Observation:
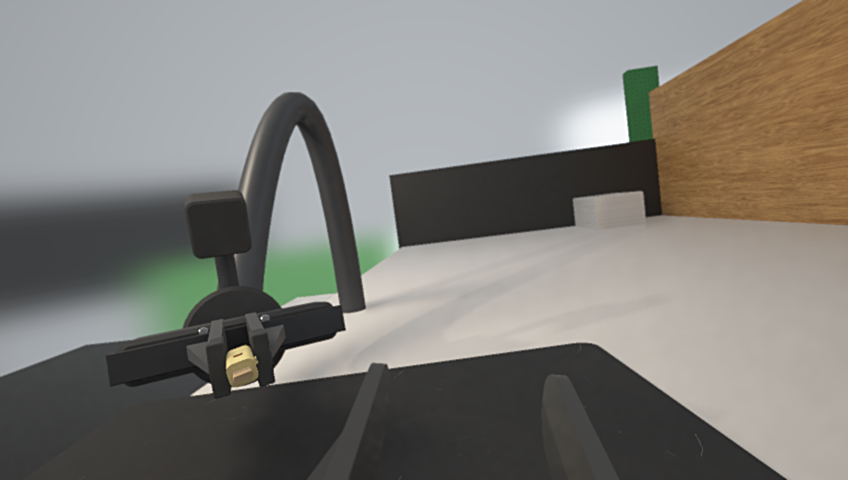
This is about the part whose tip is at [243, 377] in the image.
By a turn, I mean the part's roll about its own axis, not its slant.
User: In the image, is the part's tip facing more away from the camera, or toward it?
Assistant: Toward
